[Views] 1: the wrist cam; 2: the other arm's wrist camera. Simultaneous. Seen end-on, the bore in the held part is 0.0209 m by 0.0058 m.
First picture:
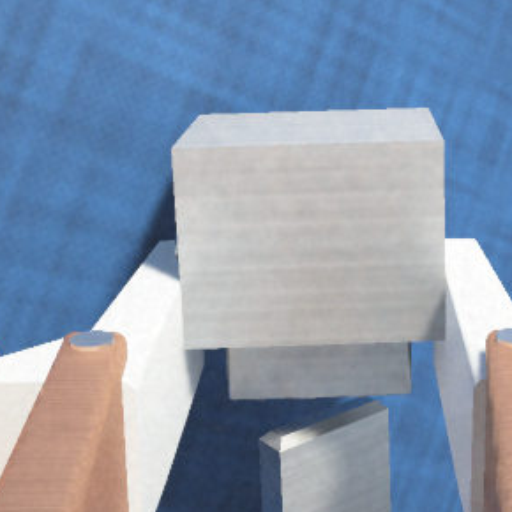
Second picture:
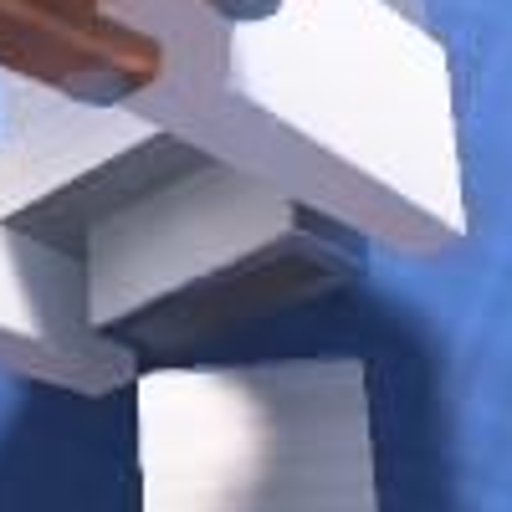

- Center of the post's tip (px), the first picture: [324, 414]
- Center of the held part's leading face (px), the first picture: [321, 381]
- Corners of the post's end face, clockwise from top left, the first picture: [271, 430], [364, 394], [375, 400], [281, 437]
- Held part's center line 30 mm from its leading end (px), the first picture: [313, 184]
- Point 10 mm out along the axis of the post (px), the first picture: [322, 352]
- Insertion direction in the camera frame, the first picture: [0.03, 0.98, 0.20]
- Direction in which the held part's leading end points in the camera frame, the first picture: [0.03, 0.98, 0.20]
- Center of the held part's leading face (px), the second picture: [227, 302]
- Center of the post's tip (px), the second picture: [250, 369]
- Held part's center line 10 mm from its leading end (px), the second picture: [221, 210]
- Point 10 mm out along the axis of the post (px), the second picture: [243, 274]
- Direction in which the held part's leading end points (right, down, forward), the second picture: [0.09, 0.89, -0.44]
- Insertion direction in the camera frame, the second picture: [0.09, 0.89, -0.44]
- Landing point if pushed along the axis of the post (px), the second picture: [232, 363]
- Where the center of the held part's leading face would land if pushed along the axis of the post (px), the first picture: [322, 421]

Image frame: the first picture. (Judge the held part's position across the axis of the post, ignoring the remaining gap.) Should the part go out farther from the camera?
Yes

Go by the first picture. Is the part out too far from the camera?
No

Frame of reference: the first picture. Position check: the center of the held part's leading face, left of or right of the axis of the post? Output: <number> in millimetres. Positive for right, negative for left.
-0.4

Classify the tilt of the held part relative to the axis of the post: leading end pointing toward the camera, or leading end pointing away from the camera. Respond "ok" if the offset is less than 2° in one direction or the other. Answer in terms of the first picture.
ok

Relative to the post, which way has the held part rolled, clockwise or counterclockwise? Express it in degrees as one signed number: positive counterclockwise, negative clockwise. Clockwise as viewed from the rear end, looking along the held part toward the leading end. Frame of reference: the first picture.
-38.8

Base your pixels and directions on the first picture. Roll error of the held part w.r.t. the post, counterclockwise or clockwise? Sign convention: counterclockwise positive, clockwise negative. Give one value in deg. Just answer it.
-38.8

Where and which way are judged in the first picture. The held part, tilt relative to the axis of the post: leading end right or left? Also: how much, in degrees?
0.0°
